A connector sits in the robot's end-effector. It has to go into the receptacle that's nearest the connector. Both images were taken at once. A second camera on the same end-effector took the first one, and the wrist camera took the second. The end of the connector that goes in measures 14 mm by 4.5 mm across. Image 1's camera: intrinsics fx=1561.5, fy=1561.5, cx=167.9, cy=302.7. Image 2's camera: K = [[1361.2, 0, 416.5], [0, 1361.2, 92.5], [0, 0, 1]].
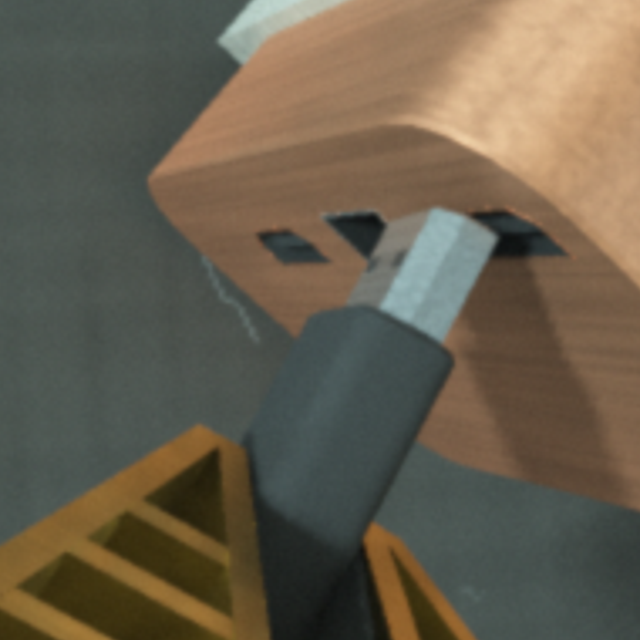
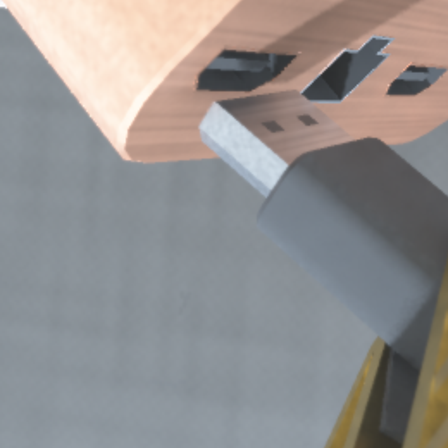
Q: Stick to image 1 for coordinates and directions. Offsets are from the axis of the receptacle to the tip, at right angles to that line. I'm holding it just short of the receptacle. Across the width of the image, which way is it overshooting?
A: To the left.

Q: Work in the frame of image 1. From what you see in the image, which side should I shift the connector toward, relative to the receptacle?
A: The right

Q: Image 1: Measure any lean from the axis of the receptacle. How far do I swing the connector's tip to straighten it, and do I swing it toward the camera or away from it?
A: 3°, away from the camera

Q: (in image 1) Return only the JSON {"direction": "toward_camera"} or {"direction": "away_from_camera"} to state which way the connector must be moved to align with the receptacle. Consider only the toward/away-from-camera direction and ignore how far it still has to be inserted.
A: {"direction": "toward_camera"}

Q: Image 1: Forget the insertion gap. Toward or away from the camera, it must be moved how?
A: Toward the camera

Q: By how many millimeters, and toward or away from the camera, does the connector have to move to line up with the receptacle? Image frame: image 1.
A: 1 mm toward the camera.

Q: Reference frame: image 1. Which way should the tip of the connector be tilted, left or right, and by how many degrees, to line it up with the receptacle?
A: Right, 10 degrees

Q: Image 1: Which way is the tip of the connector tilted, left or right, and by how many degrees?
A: Left, 10 degrees
